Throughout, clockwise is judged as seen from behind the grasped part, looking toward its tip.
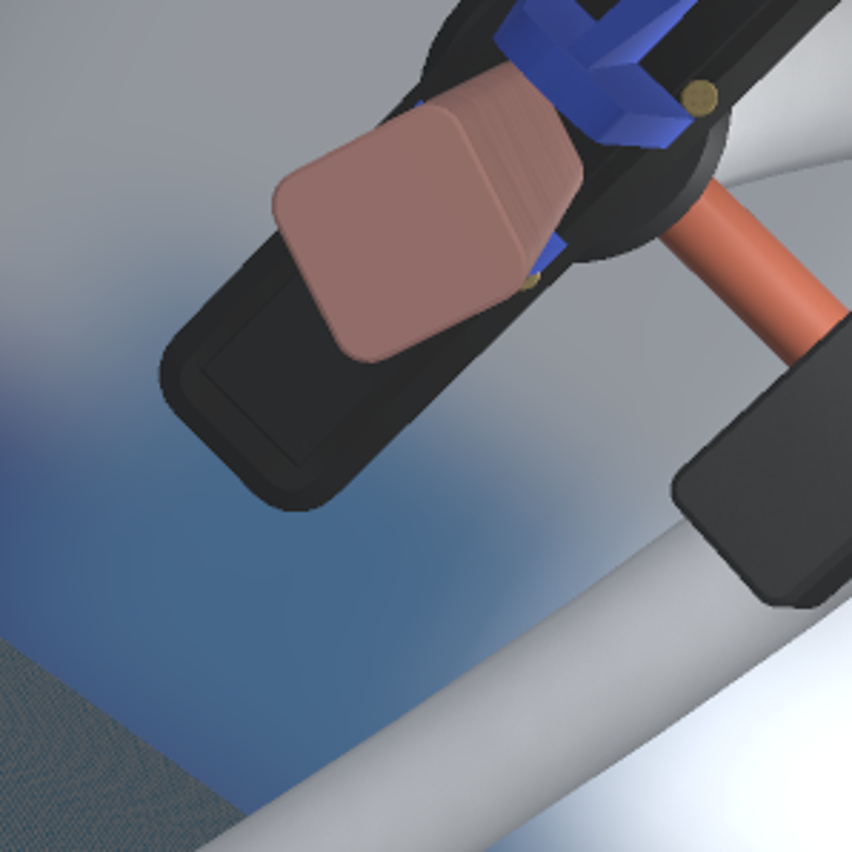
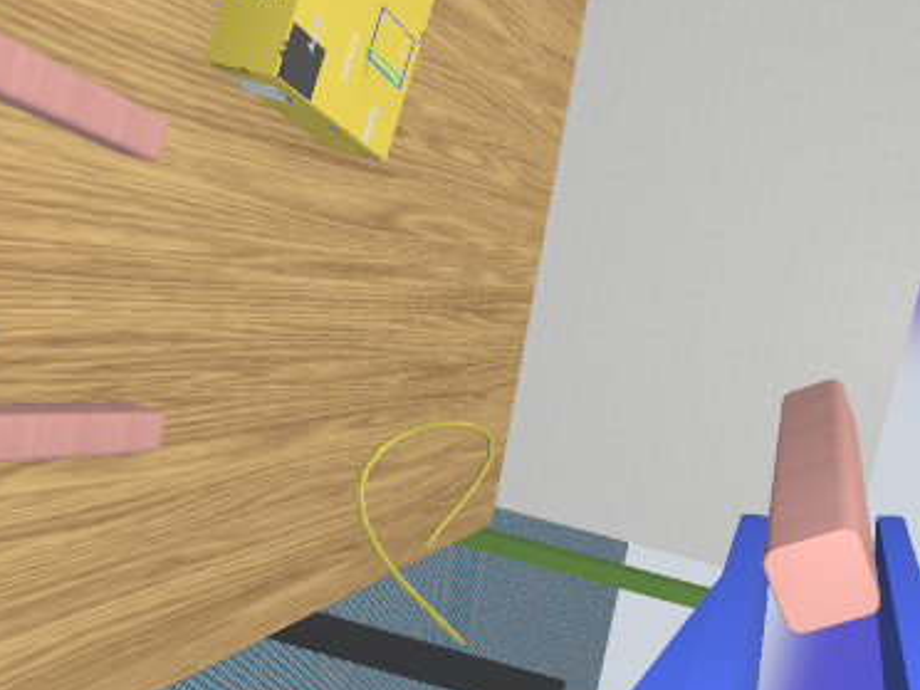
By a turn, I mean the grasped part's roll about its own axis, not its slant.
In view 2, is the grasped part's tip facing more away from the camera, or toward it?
away

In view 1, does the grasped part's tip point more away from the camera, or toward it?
toward

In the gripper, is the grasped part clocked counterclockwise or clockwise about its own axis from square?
counterclockwise
